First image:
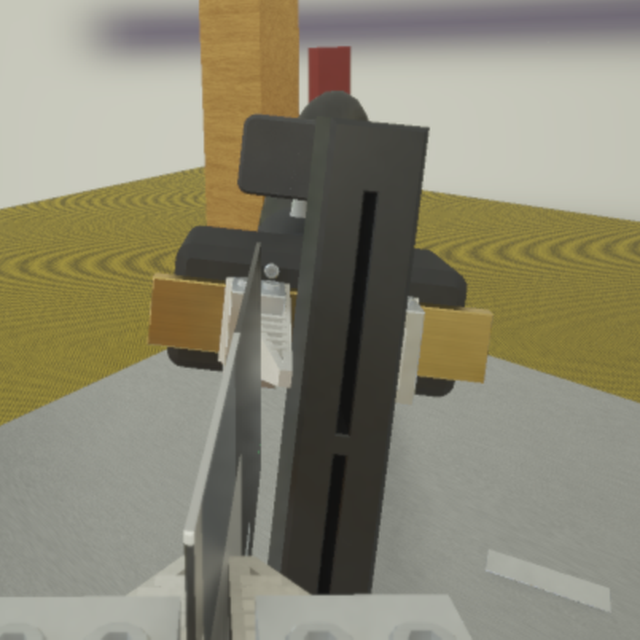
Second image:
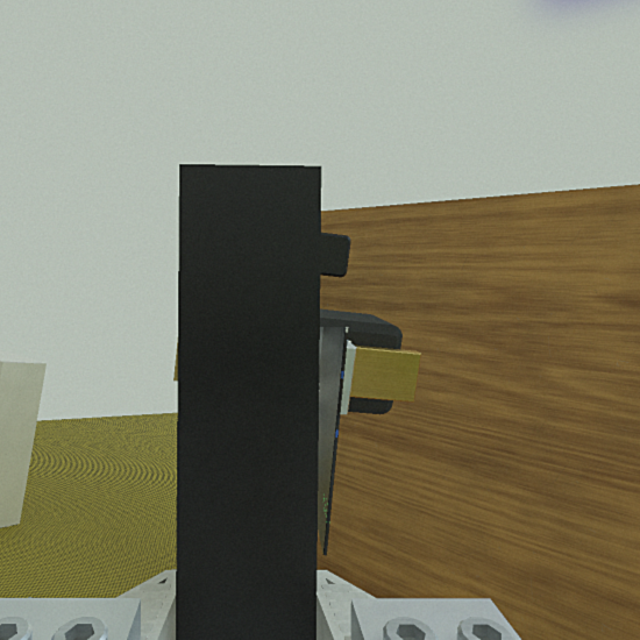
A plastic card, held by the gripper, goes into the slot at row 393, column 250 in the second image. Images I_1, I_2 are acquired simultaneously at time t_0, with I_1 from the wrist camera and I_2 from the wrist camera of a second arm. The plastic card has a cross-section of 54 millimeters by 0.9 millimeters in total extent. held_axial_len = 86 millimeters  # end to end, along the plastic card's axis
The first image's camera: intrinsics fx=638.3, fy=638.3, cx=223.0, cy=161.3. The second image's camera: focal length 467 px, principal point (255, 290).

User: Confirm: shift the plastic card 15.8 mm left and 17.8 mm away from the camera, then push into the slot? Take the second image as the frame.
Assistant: No. That move goes the wrong way. Tilt the plastic card's back end 6.0 degrees toward the camera, pivoting on its leading end. Roll it 5.7 degrees clockwise, as seen from its back end. Move the plastic card 15.8 mm left and 17.8 mm toward the camera. Then push it straight in.

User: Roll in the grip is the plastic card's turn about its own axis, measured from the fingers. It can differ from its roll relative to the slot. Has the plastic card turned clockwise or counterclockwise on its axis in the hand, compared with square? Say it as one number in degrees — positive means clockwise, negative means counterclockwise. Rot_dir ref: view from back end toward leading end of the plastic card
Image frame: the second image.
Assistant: -0.6
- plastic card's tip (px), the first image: (258, 359)
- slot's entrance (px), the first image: (356, 315)
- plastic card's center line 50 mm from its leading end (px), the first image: (235, 517)
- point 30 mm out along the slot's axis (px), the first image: (382, 370)
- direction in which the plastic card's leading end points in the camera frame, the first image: [0.12, -0.16, 0.98]
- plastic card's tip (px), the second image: (336, 439)
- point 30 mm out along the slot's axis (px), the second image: (250, 369)
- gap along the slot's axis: 2.4 mm
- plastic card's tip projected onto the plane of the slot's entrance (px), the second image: (338, 443)
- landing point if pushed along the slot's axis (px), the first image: (258, 355)

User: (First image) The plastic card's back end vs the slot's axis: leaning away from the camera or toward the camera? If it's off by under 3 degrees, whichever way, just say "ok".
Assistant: away

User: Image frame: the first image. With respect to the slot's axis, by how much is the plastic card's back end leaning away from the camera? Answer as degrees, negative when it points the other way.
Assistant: 3.9
